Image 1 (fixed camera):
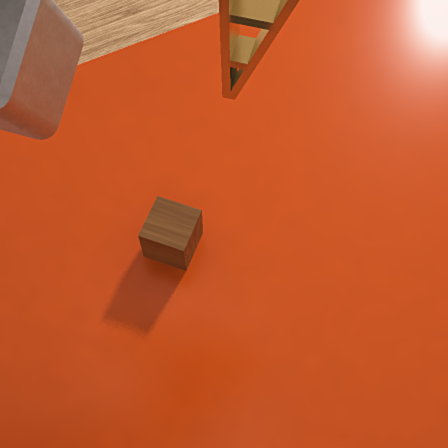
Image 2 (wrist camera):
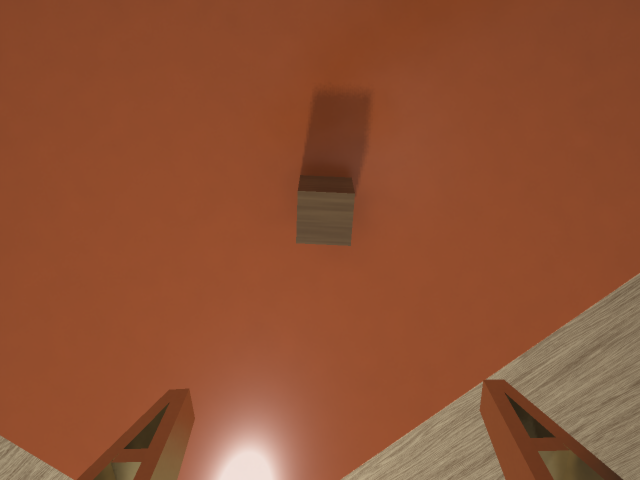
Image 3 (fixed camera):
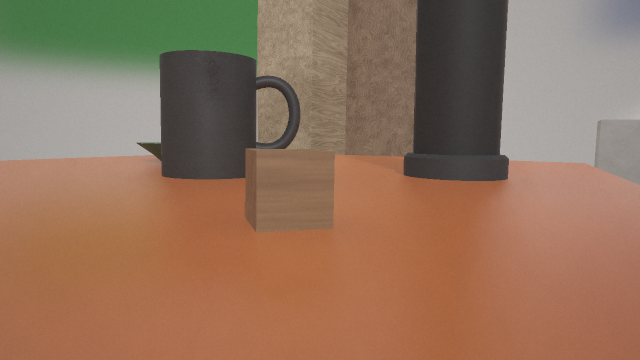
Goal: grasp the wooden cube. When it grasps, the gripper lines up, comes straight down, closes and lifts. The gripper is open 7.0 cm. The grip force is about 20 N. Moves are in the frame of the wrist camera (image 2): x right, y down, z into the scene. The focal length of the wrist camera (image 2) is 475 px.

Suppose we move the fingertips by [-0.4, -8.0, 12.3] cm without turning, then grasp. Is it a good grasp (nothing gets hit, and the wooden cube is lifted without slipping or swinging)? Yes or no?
No
